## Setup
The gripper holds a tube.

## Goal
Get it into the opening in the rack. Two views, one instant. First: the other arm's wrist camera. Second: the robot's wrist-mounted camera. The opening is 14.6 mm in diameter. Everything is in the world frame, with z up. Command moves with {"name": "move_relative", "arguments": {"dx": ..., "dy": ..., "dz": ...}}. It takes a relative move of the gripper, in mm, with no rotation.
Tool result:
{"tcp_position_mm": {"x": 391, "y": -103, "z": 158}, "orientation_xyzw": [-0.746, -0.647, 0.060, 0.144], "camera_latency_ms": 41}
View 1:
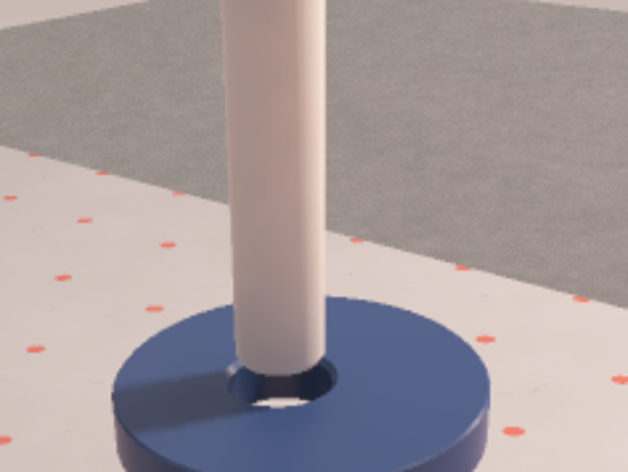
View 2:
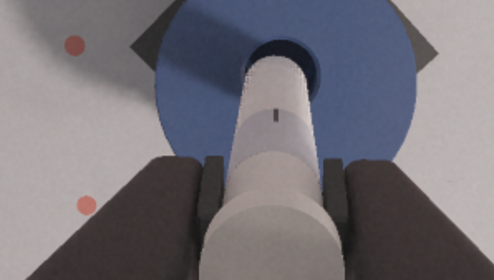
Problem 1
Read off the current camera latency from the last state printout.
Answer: 41 ms
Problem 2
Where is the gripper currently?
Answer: {"x": 391, "y": -103, "z": 158}
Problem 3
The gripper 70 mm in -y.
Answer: {"name": "move_relative", "arguments": {"dx": 0, "dy": -70, "dz": 0}}
